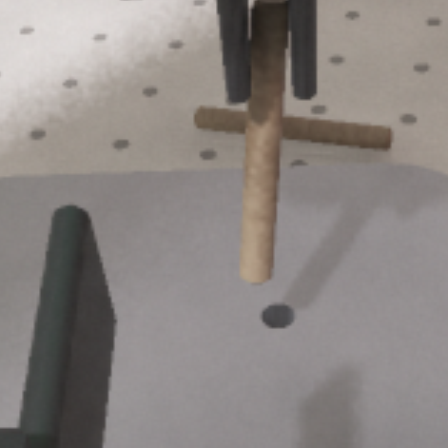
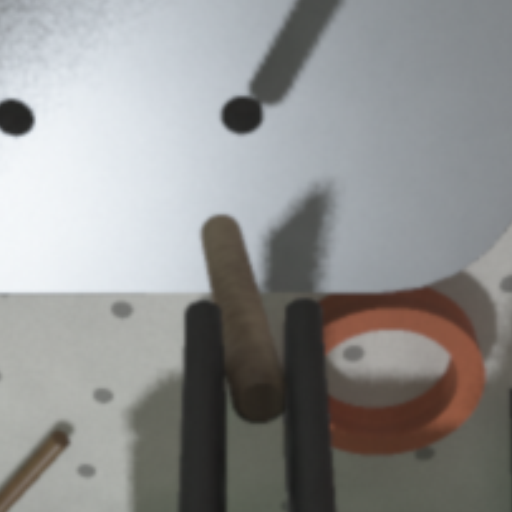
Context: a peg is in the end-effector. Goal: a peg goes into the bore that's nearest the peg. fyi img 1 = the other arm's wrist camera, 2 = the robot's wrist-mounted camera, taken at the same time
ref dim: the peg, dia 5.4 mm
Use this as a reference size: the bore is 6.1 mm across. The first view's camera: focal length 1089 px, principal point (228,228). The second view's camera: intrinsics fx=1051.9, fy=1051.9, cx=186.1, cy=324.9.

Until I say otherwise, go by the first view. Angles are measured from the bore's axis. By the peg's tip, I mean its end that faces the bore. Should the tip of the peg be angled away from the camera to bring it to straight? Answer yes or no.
yes
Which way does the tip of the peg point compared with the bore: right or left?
Left
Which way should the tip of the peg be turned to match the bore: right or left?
Right
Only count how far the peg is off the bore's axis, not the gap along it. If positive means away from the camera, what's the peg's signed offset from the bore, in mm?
-7.6 mm
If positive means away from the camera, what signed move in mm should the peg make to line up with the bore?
+7.6 mm
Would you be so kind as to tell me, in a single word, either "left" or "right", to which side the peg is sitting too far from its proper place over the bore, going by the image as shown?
left
